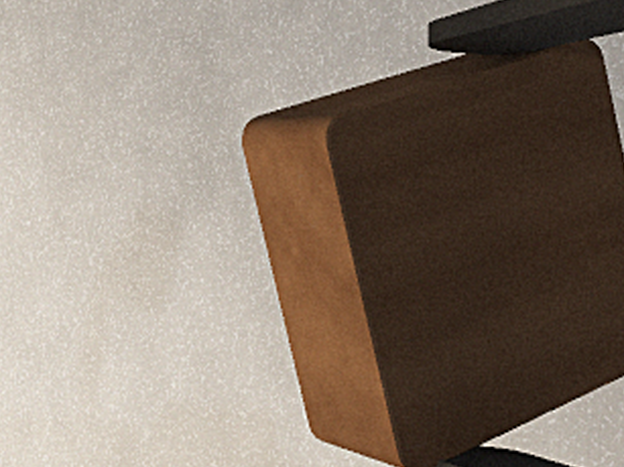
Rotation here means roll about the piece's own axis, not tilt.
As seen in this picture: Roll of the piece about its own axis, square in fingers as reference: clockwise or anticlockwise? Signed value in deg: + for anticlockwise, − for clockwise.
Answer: 18.8
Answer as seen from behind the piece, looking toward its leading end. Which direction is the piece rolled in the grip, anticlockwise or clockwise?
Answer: anticlockwise
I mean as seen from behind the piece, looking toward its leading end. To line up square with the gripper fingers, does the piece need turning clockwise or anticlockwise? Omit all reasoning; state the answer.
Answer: clockwise
